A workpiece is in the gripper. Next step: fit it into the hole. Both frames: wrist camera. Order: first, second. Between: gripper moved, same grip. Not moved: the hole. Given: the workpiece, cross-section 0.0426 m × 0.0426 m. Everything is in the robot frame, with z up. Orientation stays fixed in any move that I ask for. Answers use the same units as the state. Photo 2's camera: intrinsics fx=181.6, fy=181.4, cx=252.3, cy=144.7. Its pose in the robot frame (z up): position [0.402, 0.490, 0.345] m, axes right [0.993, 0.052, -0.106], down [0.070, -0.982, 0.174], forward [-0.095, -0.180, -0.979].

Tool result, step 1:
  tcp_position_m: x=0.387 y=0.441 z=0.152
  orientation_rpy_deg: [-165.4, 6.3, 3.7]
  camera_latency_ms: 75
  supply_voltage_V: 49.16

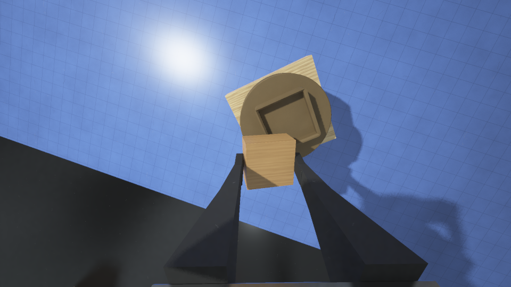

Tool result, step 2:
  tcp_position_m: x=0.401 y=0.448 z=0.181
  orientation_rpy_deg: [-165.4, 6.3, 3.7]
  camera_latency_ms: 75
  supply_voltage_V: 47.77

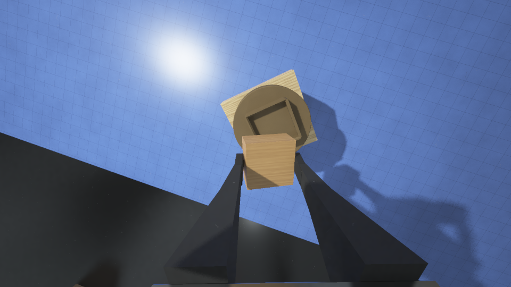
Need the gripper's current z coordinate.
0.181

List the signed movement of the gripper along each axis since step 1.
x=0.014 y=0.007 z=0.029
